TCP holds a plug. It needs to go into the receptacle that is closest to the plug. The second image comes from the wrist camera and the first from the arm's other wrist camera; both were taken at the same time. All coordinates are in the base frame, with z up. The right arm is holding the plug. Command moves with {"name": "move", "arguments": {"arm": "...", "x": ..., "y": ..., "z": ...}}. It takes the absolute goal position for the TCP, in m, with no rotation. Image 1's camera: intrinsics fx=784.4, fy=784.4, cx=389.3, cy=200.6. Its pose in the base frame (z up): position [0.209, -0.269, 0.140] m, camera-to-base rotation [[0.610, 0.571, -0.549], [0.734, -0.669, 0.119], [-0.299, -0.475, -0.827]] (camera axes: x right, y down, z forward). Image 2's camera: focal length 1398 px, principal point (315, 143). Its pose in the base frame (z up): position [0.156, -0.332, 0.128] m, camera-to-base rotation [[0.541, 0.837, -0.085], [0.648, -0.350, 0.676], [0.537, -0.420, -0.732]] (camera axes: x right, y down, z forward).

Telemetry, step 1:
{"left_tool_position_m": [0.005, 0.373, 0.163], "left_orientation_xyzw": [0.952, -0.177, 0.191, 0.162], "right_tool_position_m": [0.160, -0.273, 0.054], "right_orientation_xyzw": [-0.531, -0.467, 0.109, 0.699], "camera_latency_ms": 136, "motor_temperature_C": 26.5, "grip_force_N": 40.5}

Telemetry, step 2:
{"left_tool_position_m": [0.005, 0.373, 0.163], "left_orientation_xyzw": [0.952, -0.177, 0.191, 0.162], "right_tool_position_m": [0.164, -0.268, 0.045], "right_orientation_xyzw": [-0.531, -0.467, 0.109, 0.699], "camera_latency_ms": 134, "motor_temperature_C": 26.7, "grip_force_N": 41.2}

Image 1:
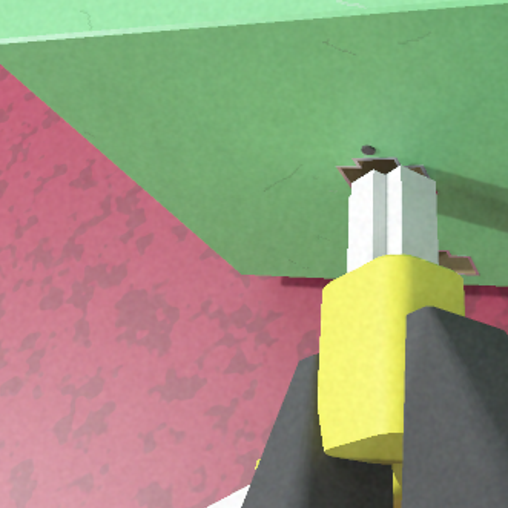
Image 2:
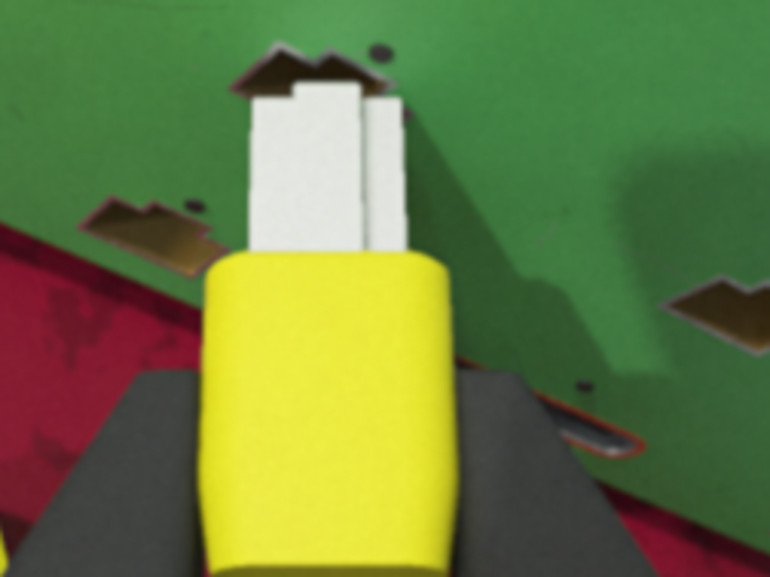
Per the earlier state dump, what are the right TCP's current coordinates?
[0.164, -0.268, 0.045]
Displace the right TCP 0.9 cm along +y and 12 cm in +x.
{"name": "move", "arguments": {"arm": "right", "x": 0.284, "y": -0.259, "z": 0.045}}
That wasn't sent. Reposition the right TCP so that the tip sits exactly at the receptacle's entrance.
{"name": "move", "arguments": {"arm": "right", "x": 0.163, "y": -0.268, "z": 0.045}}
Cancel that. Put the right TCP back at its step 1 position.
{"name": "move", "arguments": {"arm": "right", "x": 0.160, "y": -0.273, "z": 0.054}}
